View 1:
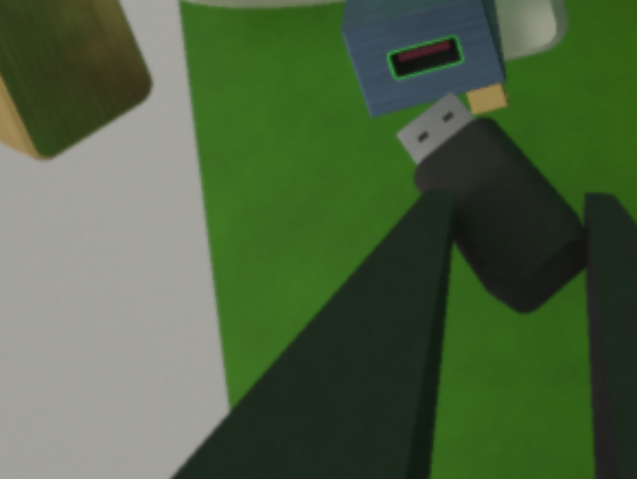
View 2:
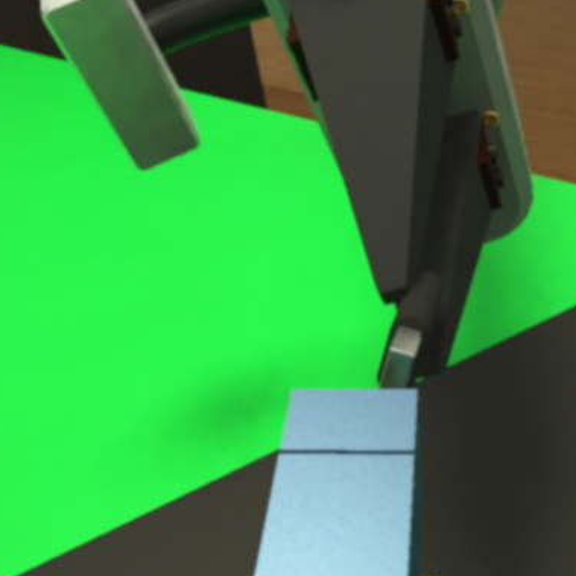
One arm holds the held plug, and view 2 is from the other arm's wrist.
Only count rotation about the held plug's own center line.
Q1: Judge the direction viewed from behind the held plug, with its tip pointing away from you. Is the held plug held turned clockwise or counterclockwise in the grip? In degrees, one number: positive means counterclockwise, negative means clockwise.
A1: 32

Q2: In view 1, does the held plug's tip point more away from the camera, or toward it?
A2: Away

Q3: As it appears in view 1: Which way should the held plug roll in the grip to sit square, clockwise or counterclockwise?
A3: Clockwise
